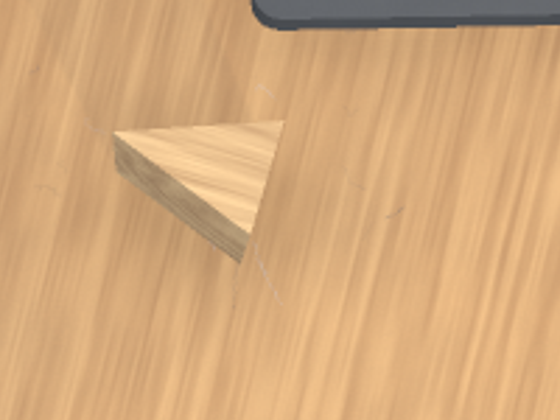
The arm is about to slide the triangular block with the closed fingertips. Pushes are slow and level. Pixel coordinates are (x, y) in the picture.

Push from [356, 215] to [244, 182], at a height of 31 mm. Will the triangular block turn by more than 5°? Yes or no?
No

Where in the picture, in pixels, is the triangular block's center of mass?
[212, 181]

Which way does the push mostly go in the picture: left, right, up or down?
left
